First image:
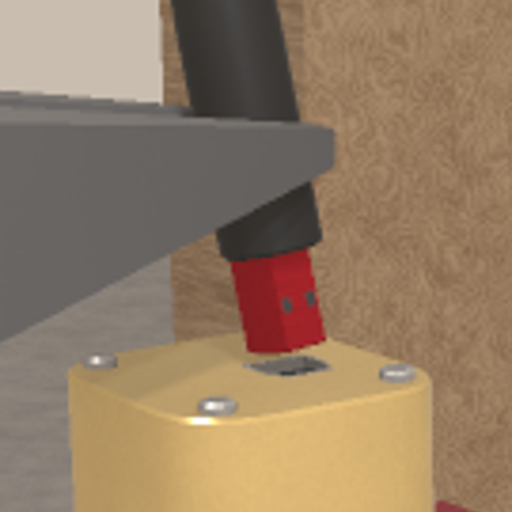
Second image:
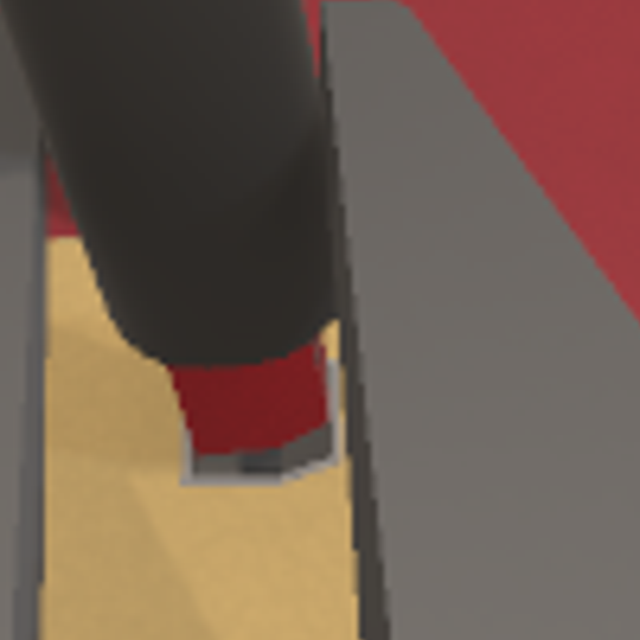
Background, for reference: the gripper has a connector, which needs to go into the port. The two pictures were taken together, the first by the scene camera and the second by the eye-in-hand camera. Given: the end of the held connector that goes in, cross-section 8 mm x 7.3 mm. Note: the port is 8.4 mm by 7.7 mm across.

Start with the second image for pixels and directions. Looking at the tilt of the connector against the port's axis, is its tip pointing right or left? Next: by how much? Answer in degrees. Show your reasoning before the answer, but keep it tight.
Tip at [260, 384]
30 mm back along its center line: [169, 59]
If it were straight, that would be at [263, 3]
The difference has a component of 92.4 px left
At about 22.08 px/mm, that's 92.4 / 22.08 = 4.2 mm
Its top leans asin(4.2 / 30) = 8° that way, so its tip points right
So: Right, 8°
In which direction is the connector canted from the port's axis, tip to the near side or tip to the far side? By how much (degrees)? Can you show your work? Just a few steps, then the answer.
If it were straight, the connector would be seen about 34° from end-on
It's seen about 29° from end-on
Its top leans 34 - 29 = 5° to the near side, so its tip points to the far side
So: Far side, 5°
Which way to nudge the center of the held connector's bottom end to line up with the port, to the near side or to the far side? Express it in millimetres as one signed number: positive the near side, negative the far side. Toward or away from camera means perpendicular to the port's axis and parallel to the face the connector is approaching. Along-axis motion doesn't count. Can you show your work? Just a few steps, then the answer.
The second image: tip at [260, 384], port at [261, 410]
The first image: tip at [291, 346], port at [291, 366]
Let g be the gap along the axis, d the offset away from the second image's camera, and s the offset to the right in the second image
s ≈ 0.0 mm
In the second image it looks 1.4 mm out along the axis: 0.56 g + 0.83 d = 1.4
In the first image it looks 2.5 mm out along the axis: 0.97 g + 0.12 d - 0.2 s = 2.5
Solving: g = 2.6 mm, d = -0.1 mm
So: -0.1
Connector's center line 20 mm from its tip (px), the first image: [259, 185]
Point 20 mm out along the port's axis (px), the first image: [287, 205]
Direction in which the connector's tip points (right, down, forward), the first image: [0.18, 0.96, 0.20]
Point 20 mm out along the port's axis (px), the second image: [262, 178]
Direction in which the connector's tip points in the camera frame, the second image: [0.17, 0.66, 0.73]
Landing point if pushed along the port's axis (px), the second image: [260, 410]
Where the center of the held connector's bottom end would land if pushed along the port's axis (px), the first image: [291, 366]
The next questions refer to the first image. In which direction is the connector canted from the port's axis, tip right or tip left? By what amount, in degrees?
Right, 9°
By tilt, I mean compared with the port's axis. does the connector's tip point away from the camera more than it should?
no
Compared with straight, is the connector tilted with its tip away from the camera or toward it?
It's tilted with its tip toward the camera.
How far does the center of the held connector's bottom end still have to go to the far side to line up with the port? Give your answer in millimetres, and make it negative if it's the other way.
0.0
